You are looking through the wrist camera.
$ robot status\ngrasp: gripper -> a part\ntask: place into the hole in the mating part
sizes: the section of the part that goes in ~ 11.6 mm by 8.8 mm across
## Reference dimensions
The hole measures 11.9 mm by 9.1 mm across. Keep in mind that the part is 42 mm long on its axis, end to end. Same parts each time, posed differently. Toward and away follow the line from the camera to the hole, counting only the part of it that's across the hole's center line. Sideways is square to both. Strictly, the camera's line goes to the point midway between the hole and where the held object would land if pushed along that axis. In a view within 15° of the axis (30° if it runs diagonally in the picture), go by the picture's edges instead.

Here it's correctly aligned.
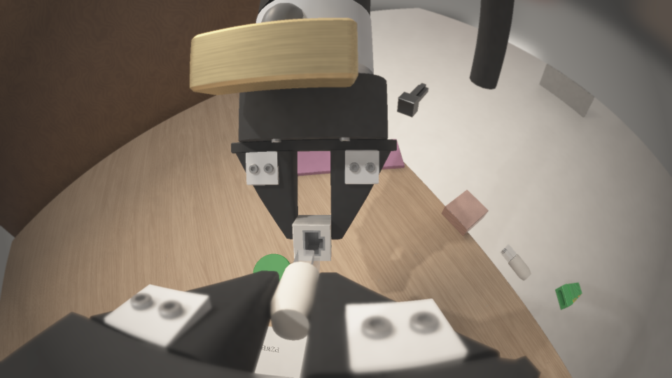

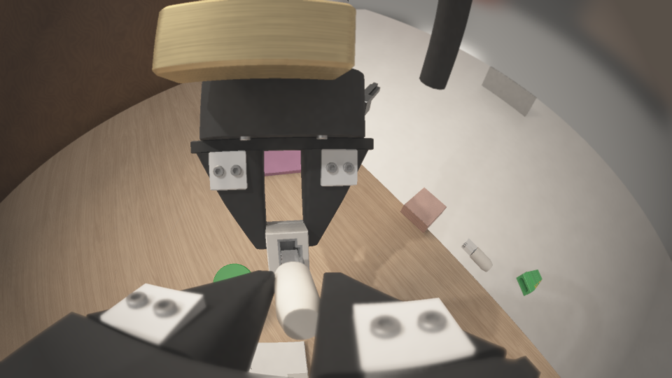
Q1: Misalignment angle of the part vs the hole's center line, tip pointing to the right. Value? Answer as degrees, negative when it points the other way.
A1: 0

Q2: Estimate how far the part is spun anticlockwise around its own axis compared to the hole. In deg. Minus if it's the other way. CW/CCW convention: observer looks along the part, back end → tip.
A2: 0

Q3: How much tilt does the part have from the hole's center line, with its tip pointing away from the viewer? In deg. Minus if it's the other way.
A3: 0

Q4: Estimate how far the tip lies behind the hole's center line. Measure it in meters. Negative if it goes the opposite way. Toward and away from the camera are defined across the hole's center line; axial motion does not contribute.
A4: 0.0000

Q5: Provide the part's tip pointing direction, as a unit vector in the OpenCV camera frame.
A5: [-0.25, -0.12, 0.96]

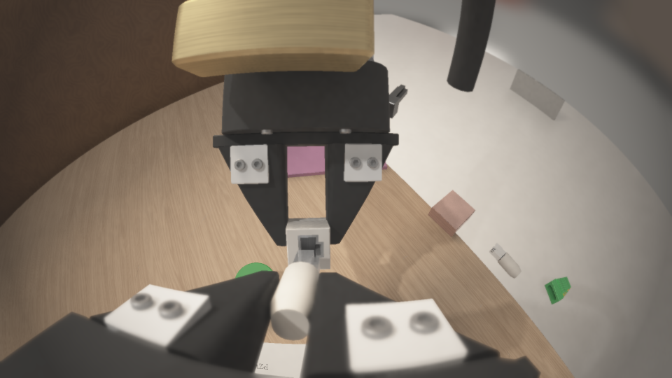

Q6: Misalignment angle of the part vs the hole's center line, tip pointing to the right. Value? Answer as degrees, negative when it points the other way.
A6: 7

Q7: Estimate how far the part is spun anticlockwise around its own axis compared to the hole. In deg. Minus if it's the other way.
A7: 1

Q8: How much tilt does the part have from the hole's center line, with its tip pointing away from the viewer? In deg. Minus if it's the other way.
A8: -1

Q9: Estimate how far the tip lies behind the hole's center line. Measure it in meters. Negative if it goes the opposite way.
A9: 0.0027

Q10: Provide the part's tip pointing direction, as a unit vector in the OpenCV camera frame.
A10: [0.00, -0.12, 0.99]

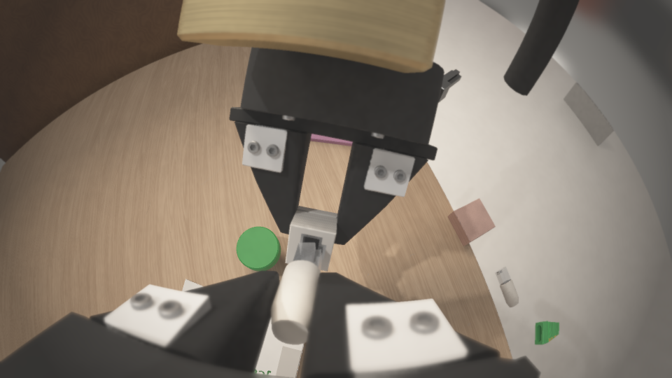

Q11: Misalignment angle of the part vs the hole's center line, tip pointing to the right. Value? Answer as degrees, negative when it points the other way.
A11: 0

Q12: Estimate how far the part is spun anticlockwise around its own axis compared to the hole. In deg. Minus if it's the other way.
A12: 14

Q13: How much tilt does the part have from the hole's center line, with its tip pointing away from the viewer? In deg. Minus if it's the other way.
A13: 0

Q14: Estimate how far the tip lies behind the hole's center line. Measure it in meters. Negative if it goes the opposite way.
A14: -0.0001

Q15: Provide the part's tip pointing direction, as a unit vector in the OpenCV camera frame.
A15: [0.02, -0.29, 0.96]

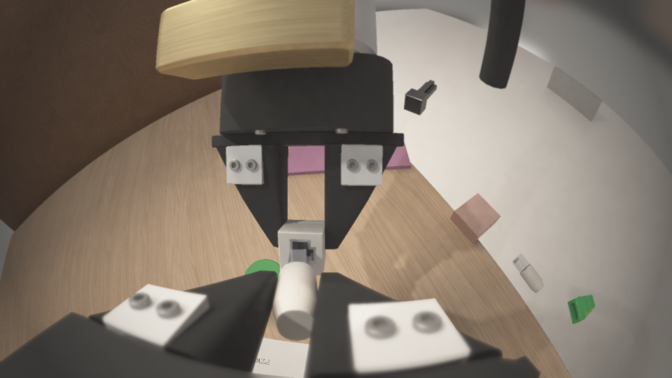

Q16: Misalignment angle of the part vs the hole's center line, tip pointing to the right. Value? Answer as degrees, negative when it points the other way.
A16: -7

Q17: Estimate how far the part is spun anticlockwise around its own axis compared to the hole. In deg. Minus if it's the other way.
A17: 1

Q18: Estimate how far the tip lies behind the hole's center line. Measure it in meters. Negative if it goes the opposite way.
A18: 0.0016

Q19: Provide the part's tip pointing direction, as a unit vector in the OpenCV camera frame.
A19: [-0.12, -0.13, 0.98]

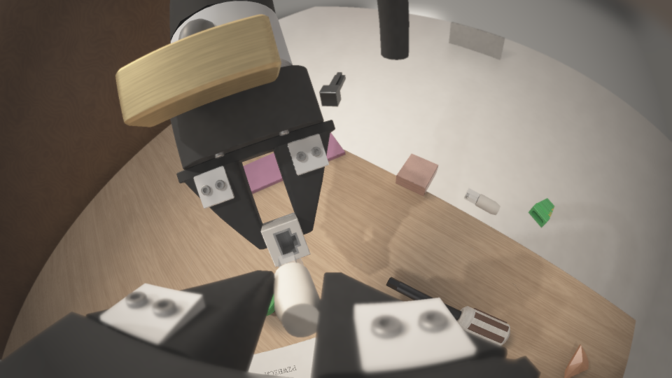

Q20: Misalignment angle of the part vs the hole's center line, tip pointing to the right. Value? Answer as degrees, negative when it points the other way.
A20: 0

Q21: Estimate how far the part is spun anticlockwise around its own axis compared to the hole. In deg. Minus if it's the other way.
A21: -1

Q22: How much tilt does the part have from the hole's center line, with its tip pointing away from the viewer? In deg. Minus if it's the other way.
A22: 0

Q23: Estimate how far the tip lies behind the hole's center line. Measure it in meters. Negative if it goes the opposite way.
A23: 0.0042

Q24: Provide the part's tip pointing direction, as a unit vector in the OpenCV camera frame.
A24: [-0.24, -0.05, 0.97]

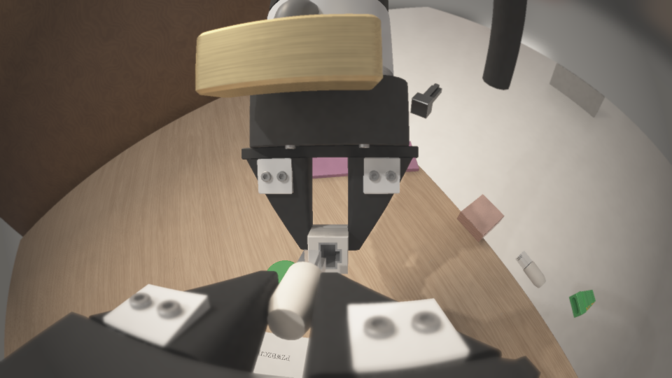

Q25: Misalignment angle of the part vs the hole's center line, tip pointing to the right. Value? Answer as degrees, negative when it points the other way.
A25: 3

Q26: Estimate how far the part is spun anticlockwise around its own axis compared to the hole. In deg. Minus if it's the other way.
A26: 0

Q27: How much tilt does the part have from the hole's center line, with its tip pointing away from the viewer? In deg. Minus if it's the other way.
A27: -1

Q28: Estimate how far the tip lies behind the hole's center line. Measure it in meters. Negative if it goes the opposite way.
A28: -0.0025

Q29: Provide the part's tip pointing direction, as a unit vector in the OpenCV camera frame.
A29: [0.08, -0.13, 0.99]
